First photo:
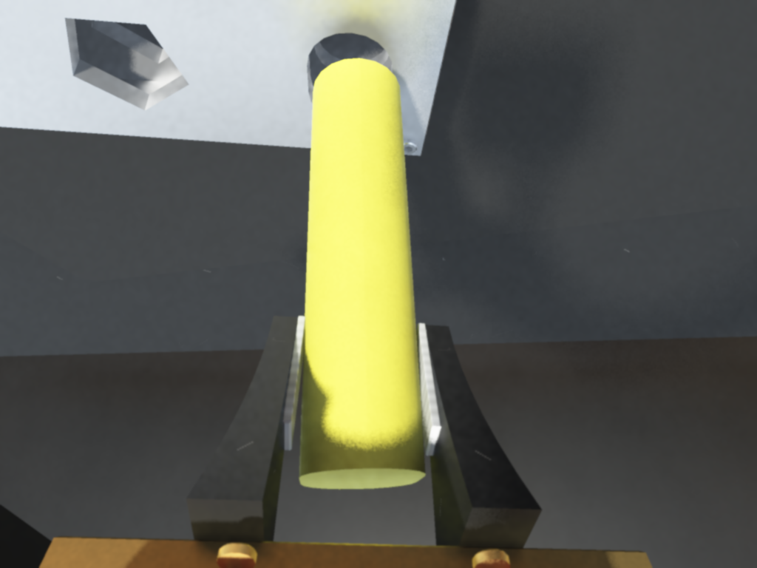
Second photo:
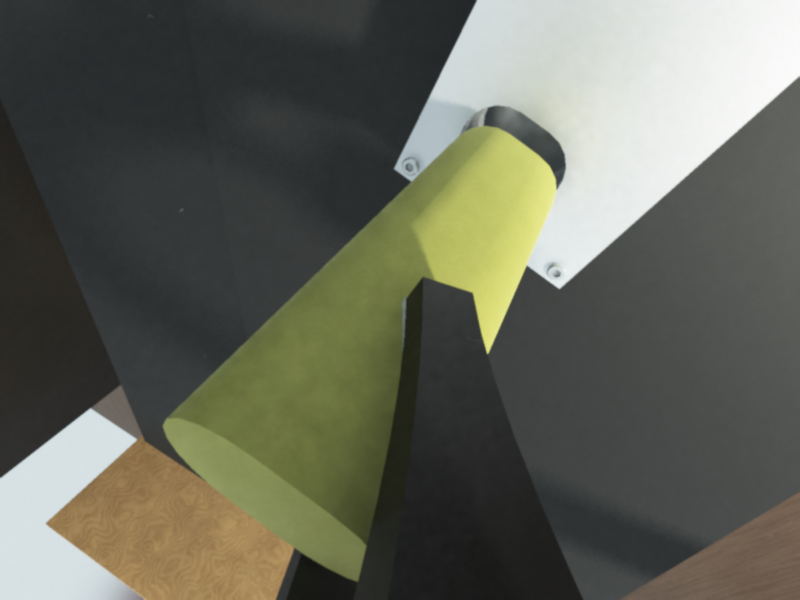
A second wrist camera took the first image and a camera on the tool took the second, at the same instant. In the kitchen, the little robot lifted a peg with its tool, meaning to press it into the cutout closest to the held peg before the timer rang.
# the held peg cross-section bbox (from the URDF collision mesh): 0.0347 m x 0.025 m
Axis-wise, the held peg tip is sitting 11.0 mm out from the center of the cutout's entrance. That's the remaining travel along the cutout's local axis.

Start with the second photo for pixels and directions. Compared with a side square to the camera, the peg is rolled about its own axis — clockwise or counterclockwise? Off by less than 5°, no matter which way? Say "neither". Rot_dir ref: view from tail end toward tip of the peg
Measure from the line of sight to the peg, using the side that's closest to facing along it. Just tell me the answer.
neither

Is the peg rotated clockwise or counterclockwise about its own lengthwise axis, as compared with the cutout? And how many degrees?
clockwise, 1°

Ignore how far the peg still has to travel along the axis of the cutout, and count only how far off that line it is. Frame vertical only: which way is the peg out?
Toward the bottom

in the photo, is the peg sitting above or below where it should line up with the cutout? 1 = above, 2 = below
2

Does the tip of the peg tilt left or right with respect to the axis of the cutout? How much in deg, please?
right, 1°

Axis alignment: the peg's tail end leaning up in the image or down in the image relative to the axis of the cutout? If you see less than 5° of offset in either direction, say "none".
none

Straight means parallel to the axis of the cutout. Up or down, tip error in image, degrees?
Up 3°
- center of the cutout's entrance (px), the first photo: [349, 82]
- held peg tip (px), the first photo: [355, 107]
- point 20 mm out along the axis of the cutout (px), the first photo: [346, 132]
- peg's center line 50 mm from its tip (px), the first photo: [357, 253]
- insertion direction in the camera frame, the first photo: [0.02, -0.90, 0.44]
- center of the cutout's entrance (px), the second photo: [509, 158]
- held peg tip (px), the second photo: [498, 179]
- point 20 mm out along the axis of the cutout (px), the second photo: [491, 182]
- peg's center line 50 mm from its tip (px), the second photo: [433, 273]
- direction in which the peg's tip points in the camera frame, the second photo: [0.44, -0.60, 0.67]
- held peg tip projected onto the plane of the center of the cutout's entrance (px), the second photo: [507, 167]
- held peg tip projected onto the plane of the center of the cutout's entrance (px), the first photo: [357, 80]

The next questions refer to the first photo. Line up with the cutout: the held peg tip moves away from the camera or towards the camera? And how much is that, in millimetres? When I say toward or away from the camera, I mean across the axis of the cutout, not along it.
away, 1 mm

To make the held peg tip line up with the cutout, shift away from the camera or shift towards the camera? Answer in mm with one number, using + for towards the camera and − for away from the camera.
-1
